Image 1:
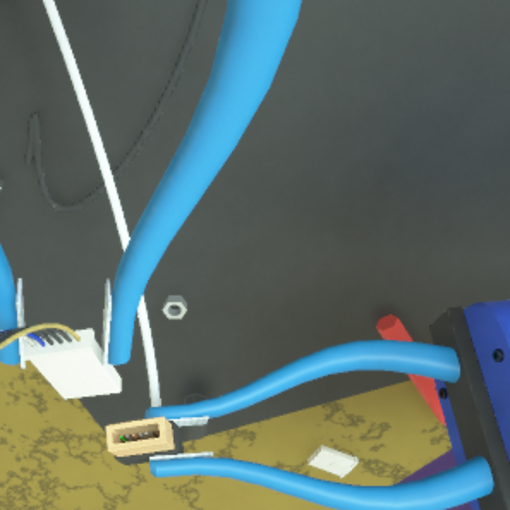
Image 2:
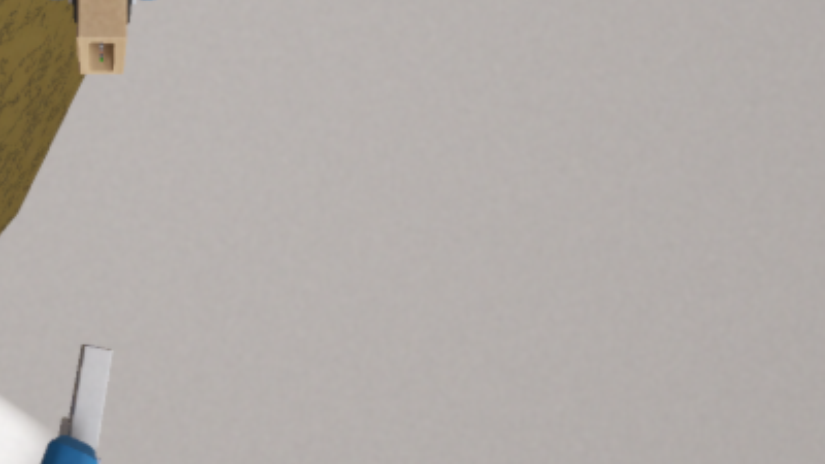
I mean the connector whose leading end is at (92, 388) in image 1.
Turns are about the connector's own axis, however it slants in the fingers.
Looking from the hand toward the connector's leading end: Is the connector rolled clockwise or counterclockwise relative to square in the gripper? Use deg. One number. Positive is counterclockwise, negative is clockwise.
-4
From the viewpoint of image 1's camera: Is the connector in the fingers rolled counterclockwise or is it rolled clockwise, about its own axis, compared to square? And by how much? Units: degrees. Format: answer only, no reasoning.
clockwise, 4 deg
